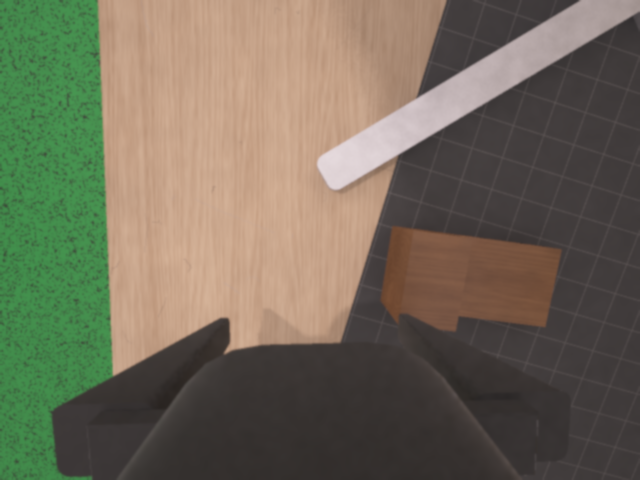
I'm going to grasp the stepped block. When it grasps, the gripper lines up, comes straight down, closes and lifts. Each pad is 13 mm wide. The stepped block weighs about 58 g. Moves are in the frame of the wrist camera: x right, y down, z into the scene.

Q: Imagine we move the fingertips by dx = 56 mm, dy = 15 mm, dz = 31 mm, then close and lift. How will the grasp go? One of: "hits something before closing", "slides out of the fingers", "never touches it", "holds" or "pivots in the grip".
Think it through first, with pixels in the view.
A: Open fingertips: (344, 341) and (482, 337)
Their height above the table: 20 mm
Way in: clear.
Between the pads: nothing. They close 6 mm to the side of it.
Answer: never touches it

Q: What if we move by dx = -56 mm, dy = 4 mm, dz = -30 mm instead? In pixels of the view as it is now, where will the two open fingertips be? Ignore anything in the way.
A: (58, 362) and (272, 357)

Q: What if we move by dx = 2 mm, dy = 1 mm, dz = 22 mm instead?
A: (245, 320) and (392, 317)

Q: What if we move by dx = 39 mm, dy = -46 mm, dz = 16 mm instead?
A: (312, 232) and (463, 230)

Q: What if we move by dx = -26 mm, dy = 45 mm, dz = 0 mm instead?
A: (175, 424) and (343, 419)

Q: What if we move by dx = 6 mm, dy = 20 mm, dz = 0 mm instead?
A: (242, 372) and (410, 367)

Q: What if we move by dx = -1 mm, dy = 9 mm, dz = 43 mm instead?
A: (249, 324) and (379, 321)

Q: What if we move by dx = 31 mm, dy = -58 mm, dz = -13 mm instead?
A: (292, 203) and (476, 200)

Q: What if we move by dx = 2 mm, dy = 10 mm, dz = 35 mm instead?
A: (250, 330) and (386, 326)
